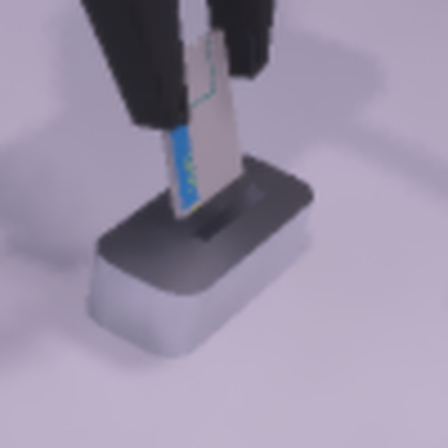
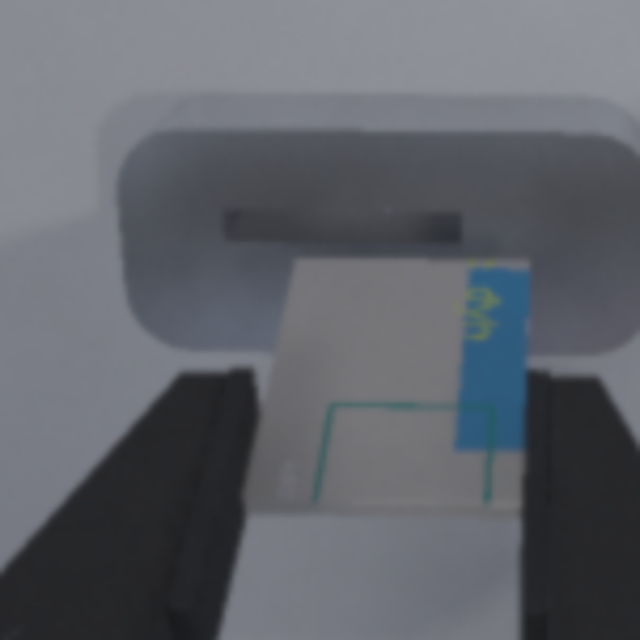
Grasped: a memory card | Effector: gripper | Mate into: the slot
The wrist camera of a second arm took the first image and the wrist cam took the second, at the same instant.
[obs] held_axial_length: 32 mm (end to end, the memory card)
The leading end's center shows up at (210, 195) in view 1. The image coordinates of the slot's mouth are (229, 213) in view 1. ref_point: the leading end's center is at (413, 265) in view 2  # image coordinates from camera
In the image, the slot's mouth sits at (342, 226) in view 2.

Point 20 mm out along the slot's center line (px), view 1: (246, 133)
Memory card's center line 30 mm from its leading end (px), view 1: (188, 56)
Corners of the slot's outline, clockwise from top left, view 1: (190, 234), (252, 186), (266, 193), (206, 241)
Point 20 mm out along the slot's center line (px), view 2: (312, 296)
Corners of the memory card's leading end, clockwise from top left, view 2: (296, 256), (530, 259), (530, 275), (298, 272)
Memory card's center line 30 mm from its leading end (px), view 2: (385, 492)
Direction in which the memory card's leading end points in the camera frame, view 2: [0.02, -0.62, 0.78]
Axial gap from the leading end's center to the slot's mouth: 8 mm
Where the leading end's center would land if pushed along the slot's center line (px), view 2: (420, 239)
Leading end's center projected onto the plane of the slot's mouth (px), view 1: (203, 226)
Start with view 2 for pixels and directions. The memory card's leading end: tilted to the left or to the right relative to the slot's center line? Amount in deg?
Left, 6°
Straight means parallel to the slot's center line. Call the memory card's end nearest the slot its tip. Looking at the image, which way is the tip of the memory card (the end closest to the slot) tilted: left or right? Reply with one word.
left
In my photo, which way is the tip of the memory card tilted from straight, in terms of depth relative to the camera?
Toward the camera
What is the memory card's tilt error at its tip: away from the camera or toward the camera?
The tip is off by 19° toward the camera.
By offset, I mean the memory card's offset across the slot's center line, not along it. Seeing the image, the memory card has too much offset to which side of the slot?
The right
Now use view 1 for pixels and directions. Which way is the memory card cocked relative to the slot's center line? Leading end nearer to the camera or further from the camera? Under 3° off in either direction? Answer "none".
Nearer
